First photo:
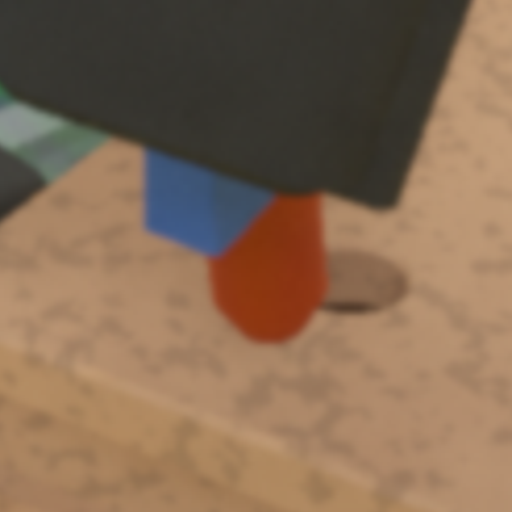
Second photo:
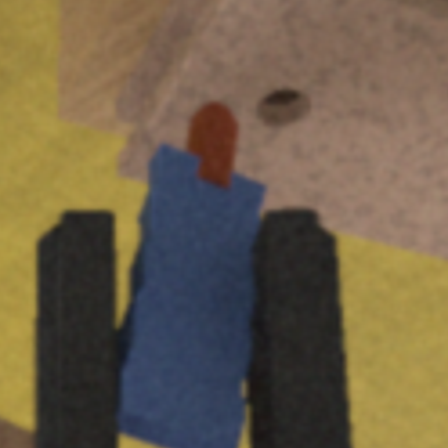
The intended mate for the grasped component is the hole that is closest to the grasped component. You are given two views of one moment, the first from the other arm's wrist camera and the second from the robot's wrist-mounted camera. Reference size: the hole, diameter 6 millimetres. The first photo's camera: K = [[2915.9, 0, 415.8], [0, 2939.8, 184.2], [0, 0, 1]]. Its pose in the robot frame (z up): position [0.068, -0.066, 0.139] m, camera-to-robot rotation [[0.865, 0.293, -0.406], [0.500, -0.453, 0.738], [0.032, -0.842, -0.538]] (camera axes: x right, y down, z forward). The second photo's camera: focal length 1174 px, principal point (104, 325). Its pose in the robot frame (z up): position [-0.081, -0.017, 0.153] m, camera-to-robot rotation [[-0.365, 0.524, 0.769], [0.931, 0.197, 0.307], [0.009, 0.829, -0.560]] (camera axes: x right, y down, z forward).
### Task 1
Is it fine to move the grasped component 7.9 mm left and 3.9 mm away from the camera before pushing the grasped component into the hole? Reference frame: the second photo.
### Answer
No. That move goes the wrong way. Tilt the grasped component's back end 8.4° right and 4.1° away from the camera, pivoting on its tip. Shift the grasped component 7.9 mm right and 3.9 mm away from the camera. Then slide it straight in.
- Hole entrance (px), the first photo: (350, 277)
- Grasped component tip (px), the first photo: (272, 319)
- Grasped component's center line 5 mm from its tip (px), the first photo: (265, 242)
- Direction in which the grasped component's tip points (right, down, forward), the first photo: [0.04, 0.75, 0.66]
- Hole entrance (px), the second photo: (283, 109)
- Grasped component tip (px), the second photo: (215, 113)
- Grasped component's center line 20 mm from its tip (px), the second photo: (198, 242)
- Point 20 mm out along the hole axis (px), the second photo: (300, 241)
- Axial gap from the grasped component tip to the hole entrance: 2.9 mm
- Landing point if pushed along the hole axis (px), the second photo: (214, 95)
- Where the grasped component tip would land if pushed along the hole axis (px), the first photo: (272, 367)
